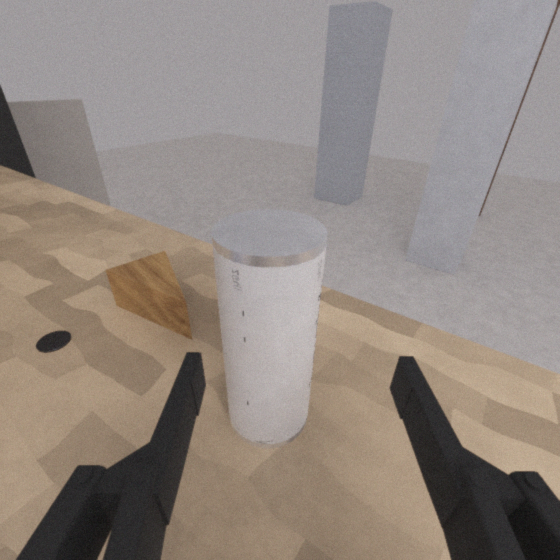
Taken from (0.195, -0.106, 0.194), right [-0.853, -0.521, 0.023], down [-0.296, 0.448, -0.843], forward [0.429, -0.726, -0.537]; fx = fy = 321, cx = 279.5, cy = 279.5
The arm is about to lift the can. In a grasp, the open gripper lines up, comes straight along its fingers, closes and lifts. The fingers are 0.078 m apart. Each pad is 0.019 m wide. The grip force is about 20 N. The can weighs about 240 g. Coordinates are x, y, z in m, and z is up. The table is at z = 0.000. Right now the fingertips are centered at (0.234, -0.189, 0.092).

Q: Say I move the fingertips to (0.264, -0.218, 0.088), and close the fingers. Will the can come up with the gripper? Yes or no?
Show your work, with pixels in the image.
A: Open fingertips: (200, 313) and (349, 316)
Their height above the table: 0.088 m
Way in: clear.
The fingers overlap it by 0.021 m from their tips.
Width at the pads: 0.050 m
Once gripped, the pads press on it about 15° from head-on.
Weight: about 240 g
Center of mass: (269, 337)
The pads can hold that.
Answer: Yes
